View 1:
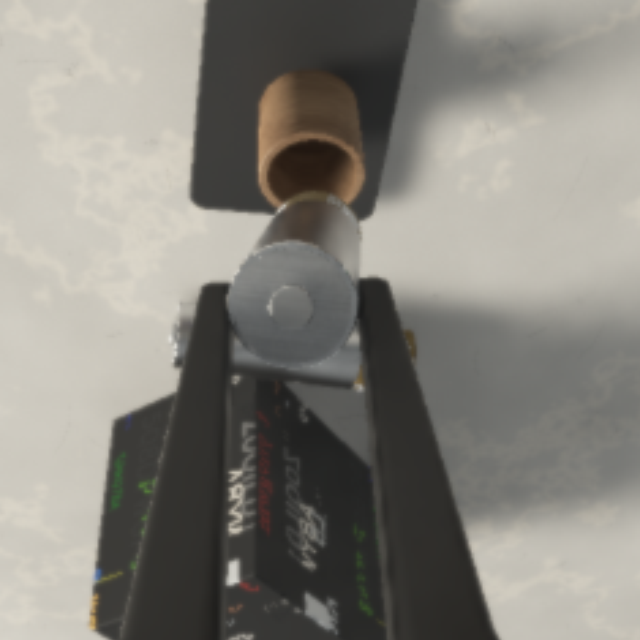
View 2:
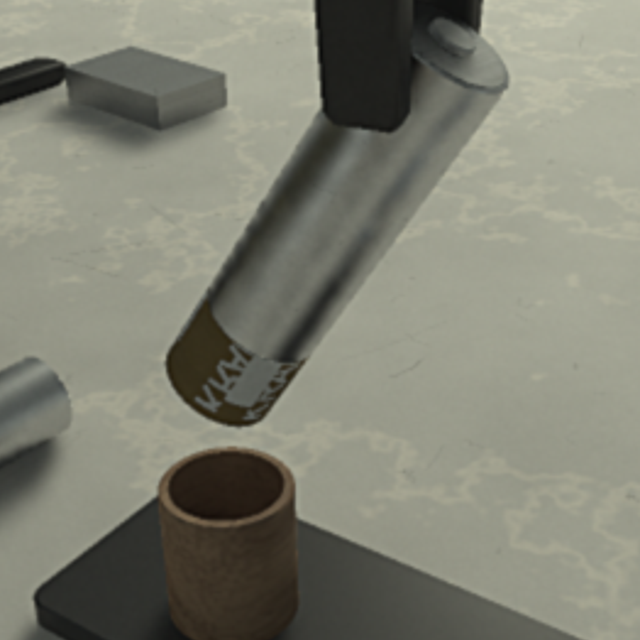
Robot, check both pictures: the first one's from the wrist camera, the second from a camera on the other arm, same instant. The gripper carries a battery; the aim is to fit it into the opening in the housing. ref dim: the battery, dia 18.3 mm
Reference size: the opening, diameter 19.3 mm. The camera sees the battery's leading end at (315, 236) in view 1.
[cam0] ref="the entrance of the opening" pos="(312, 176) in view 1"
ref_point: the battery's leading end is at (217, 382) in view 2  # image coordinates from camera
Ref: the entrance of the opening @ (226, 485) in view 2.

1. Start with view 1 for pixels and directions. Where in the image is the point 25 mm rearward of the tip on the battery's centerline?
(308, 257)
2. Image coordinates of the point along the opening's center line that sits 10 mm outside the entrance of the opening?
(313, 205)
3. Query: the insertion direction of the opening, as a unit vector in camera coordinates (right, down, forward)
[-0.04, -0.55, 0.83]
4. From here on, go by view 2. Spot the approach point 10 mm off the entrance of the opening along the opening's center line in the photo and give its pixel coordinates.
(222, 434)
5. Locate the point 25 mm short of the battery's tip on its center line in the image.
(294, 270)
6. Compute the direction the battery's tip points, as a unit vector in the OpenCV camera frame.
[-0.45, 0.63, 0.63]
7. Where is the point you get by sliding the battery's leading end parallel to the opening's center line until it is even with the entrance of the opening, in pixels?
(224, 484)
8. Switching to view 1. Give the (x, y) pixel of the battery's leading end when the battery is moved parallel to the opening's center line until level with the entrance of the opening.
(312, 177)
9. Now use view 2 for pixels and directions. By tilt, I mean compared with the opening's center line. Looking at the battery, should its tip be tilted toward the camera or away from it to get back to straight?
toward
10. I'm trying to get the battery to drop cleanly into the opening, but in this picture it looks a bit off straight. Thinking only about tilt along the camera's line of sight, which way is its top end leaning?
Toward the camera
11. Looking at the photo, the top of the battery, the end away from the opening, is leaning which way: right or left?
right
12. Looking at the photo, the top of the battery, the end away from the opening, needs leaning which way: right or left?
left
